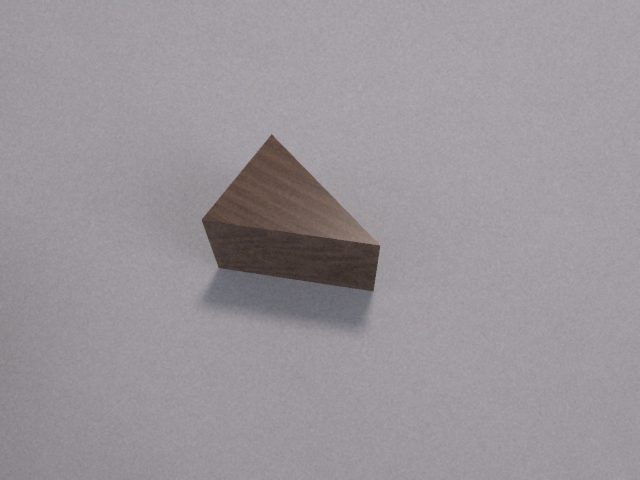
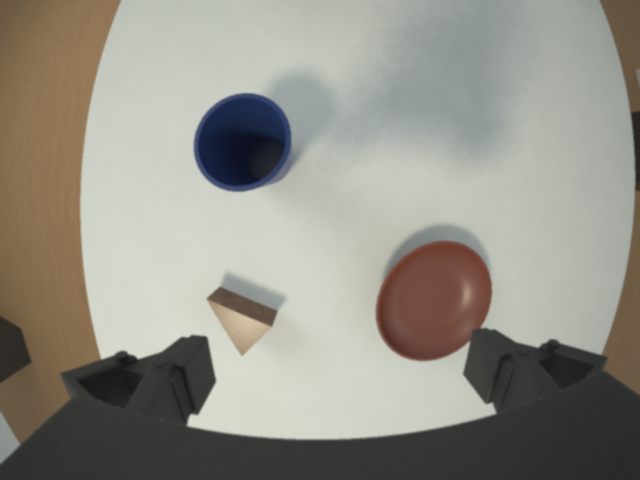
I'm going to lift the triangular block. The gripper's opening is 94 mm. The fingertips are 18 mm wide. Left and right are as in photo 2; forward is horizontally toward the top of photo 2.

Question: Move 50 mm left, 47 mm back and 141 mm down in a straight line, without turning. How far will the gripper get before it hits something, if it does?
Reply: All the way
